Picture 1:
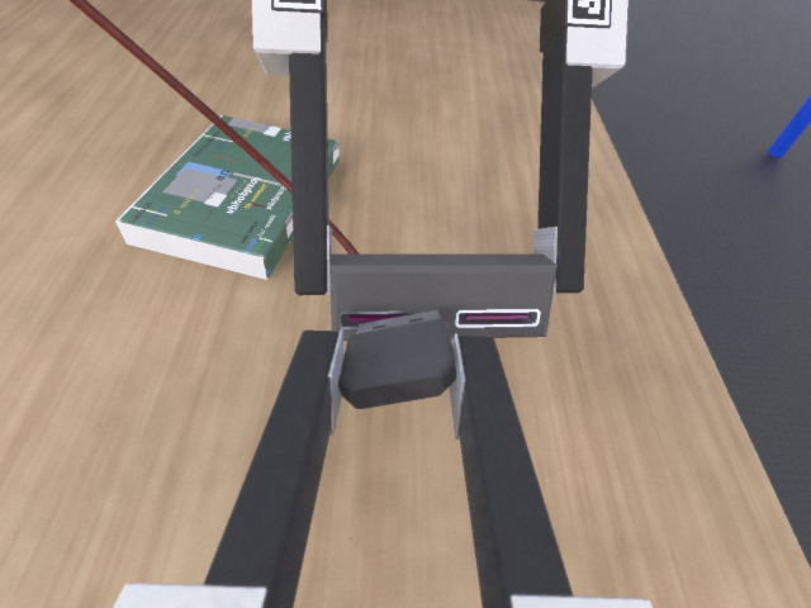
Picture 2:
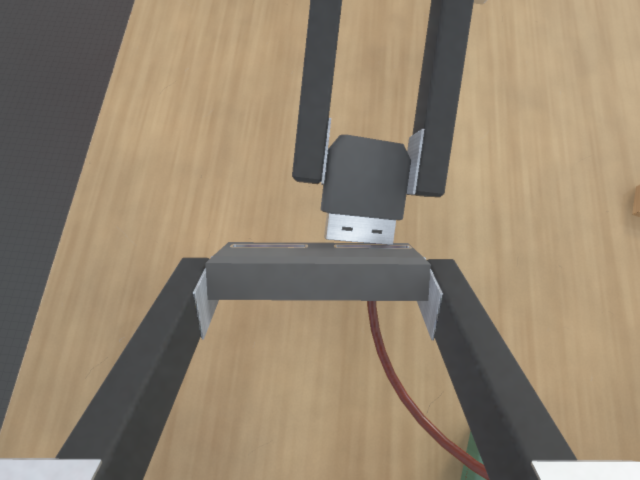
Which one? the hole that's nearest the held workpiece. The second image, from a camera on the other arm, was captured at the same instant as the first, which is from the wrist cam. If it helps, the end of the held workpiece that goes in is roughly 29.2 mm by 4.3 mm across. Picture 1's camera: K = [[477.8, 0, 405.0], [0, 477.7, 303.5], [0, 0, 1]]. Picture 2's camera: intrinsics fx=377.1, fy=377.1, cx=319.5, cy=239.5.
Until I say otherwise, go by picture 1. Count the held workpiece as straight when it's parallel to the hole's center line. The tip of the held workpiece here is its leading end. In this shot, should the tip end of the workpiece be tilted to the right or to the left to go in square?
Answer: It should be tilted to the left.
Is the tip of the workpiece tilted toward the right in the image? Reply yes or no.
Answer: yes
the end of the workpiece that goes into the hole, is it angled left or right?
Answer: right
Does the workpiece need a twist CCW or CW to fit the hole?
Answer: It needs a 14° twist CW.
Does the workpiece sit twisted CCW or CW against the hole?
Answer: It sits twisted 14° CCW.
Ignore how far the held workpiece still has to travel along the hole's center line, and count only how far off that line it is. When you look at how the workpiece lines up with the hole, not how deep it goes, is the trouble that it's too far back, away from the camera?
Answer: Yes
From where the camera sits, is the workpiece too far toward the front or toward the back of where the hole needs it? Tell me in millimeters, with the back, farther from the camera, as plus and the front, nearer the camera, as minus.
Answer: +1 mm
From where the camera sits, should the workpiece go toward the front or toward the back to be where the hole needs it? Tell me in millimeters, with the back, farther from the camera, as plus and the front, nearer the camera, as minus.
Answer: -1 mm
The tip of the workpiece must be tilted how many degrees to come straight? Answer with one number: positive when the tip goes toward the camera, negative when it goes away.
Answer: -4°
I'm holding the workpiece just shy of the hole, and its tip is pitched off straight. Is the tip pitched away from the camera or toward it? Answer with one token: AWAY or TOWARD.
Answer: TOWARD
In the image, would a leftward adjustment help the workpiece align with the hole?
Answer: Yes
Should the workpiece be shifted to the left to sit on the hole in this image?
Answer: Yes
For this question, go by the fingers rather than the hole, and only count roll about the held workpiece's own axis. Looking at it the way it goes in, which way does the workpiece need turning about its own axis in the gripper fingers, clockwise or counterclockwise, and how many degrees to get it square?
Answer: 14° clockwise
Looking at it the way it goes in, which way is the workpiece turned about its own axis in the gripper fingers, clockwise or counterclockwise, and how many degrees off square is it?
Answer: 14° counterclockwise
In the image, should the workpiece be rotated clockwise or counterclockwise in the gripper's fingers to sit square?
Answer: clockwise
